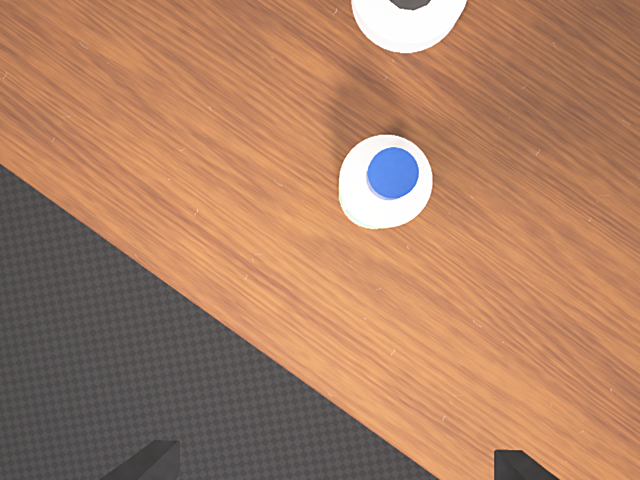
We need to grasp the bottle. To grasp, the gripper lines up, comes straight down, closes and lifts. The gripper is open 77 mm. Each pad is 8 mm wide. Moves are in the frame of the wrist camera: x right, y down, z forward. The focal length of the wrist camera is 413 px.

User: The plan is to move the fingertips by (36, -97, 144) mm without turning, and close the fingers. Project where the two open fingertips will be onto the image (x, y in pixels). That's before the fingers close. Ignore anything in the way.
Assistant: (321, 168) and (451, 168)

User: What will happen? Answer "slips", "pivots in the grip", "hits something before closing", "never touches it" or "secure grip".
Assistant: secure grip
